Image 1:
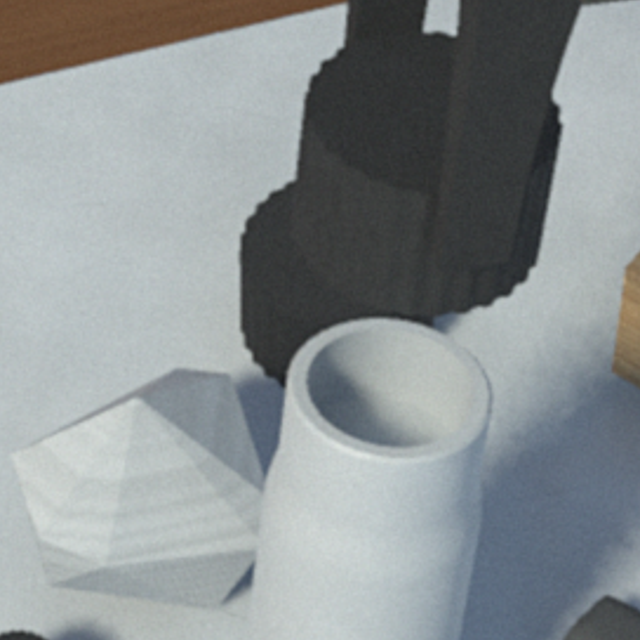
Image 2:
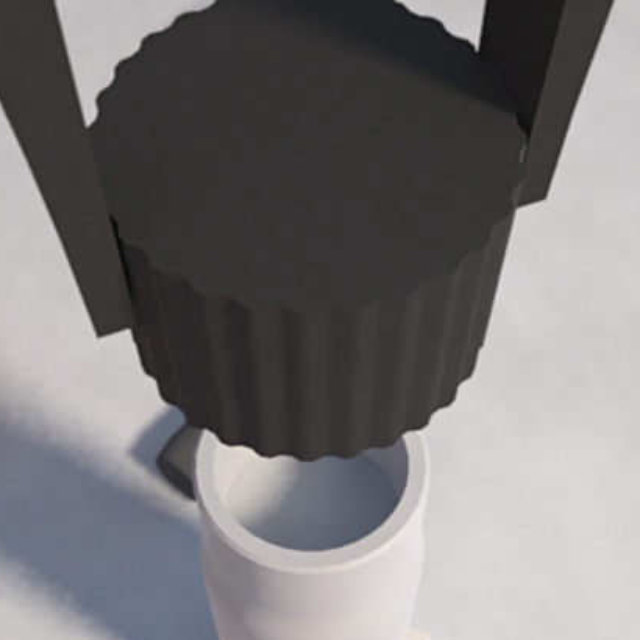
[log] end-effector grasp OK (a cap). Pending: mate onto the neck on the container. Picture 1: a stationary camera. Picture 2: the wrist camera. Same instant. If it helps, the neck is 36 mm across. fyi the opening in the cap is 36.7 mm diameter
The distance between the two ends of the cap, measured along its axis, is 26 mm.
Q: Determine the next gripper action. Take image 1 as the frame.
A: It's lined up and straight, so push it straight on.
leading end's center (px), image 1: (415, 230)
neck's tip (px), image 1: (390, 387)
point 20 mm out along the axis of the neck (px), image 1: (403, 302)
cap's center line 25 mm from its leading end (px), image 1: (433, 114)
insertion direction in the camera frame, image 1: [-0.08, 0.72, 0.69]
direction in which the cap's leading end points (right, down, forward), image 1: [-0.08, 0.72, 0.69]
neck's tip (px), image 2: (311, 463)
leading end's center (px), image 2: (309, 307)
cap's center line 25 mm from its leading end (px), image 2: (307, 141)
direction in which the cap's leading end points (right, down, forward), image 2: [-0.02, 0.41, 0.91]
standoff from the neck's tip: 36.2 mm
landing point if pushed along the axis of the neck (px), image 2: (311, 462)
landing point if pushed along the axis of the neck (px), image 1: (391, 386)

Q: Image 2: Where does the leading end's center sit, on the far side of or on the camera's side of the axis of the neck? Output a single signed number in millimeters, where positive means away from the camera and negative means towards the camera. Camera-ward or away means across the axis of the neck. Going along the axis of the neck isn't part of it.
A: 0.1
